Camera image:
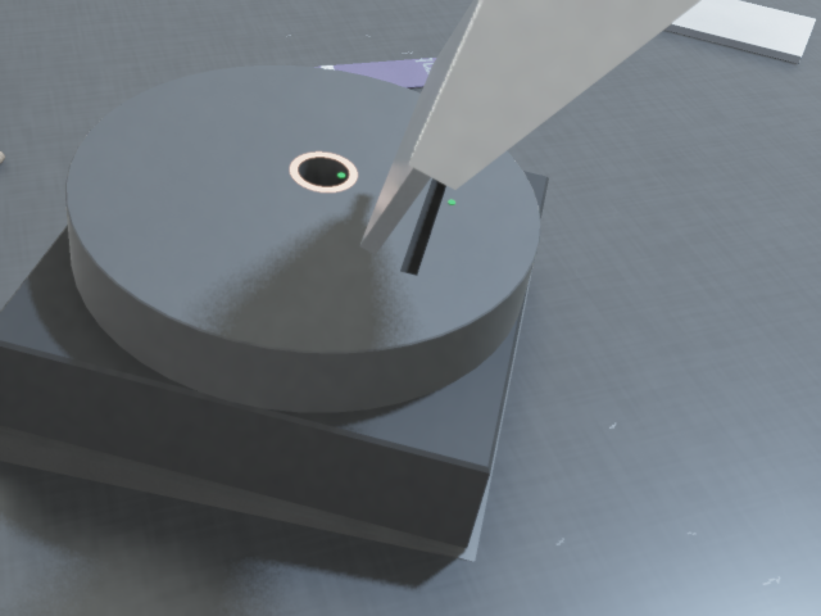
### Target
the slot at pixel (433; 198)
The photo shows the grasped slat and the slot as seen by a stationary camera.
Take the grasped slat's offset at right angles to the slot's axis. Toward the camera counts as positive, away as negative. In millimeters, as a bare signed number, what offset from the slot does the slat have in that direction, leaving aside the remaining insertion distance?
24
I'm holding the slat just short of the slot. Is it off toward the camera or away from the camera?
It's off toward the camera.
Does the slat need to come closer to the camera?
No.
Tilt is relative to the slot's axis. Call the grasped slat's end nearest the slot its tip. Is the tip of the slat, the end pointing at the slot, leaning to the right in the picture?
No
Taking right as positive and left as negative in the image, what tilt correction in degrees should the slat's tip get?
17.8°
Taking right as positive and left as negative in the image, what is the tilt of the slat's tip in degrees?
-17.8°
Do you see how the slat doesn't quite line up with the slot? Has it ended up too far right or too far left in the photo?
It's ended up too far left.
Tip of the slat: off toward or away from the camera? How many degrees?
Away, 11.6°
